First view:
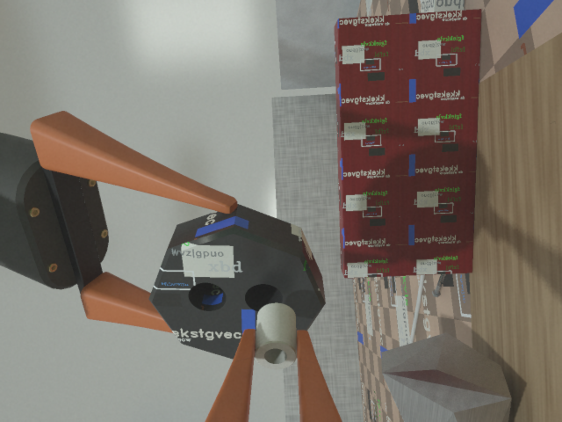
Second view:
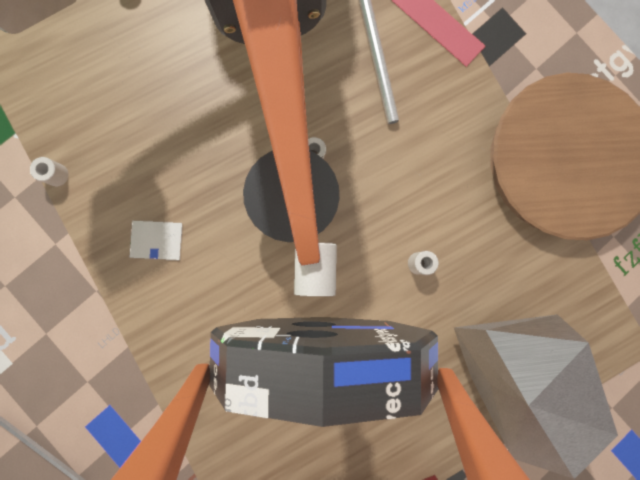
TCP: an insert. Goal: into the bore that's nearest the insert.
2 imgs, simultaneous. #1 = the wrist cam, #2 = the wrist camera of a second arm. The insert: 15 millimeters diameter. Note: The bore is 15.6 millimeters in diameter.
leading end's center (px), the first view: (276, 317)
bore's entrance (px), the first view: (263, 298)
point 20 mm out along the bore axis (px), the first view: (261, 336)
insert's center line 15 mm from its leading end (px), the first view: (275, 348)
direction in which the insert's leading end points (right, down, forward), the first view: [0.02, -0.52, 0.86]
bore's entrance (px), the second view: (313, 324)
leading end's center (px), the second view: (314, 294)
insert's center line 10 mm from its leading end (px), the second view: (315, 267)
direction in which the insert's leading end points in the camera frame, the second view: [-0.02, 1.00, -0.06]
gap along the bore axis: 10.0 mm
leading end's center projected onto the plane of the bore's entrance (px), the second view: (314, 322)
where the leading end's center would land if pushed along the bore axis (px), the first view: (276, 299)
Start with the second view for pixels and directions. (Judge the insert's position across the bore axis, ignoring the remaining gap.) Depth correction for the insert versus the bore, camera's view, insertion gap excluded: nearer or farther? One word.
nearer
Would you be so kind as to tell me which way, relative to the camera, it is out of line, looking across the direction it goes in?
Away from the camera
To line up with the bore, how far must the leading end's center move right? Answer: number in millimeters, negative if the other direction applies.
-0.3
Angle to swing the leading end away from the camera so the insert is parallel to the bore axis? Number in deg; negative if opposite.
0
